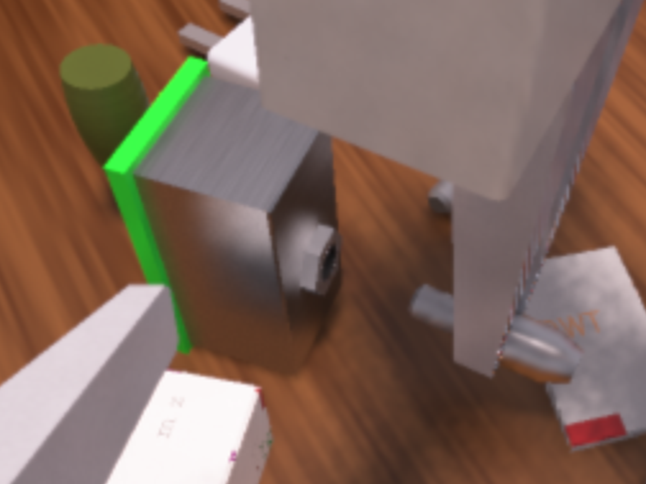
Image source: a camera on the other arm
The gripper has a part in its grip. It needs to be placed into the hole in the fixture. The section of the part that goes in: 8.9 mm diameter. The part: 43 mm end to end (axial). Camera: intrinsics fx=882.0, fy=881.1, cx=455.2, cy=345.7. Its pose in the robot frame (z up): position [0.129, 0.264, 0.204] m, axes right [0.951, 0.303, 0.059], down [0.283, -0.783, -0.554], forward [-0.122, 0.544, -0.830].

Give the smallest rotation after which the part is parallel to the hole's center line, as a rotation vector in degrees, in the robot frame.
[0, -2, 6]
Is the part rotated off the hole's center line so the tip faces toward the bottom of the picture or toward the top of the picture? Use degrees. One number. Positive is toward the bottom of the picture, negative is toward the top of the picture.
-6
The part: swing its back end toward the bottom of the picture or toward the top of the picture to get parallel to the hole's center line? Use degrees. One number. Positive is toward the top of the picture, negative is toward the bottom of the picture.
6
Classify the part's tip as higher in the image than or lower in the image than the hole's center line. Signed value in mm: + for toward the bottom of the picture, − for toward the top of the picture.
2.7
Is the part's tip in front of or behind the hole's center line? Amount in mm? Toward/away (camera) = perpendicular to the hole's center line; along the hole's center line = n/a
Unclear from this view: somewhere between 3.0 mm in front and 7.0 mm behind. A closer look or another angle would help.
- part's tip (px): x=414, y=299
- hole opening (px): x=329, y=262
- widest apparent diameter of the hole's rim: 38 px
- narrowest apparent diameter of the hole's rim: 11 px
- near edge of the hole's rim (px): x=323, y=261
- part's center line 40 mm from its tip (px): x=563, y=361
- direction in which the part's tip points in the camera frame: [-0.91, -0.39, 0.15]
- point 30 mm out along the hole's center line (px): x=443, y=296
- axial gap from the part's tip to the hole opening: 22.6 mm
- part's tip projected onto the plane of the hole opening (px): x=329, y=274
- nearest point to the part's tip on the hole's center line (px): x=415, y=287
